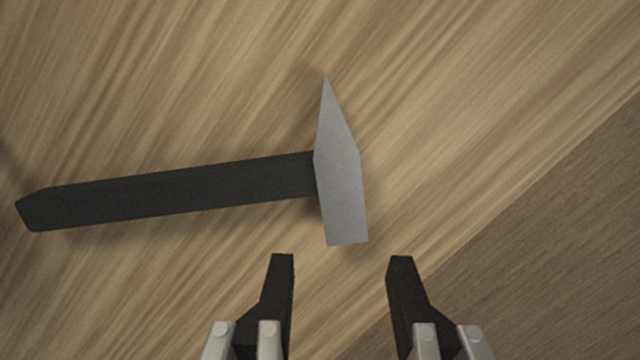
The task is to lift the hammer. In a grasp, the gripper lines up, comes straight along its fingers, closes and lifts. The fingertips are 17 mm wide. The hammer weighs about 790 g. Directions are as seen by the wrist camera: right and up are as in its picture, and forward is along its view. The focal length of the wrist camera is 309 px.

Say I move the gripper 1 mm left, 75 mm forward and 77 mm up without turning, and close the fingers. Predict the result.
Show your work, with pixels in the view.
Open fingertips: (302, 115) and (360, 116)
Their height above the table: 25 mm
Way in: clear.
The fingers overlap it by 10 mm from their tips.
Width at the pads: 22 mm
Once gripped, the pads press on it about 15° from head-on.
Weight: about 790 g
Center of mass: (319, 177)
That's more twist than the pads can resist.
Answer: It swings in the fingers, since they grip too far from its center of mass.

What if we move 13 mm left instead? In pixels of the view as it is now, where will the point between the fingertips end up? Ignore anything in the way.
(308, 267)

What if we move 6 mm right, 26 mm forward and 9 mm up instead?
(350, 234)

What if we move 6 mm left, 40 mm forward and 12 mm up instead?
(324, 223)

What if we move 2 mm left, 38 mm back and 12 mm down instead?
(343, 349)

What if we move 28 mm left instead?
(271, 267)

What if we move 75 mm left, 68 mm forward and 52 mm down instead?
(213, 318)

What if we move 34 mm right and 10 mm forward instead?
(415, 260)
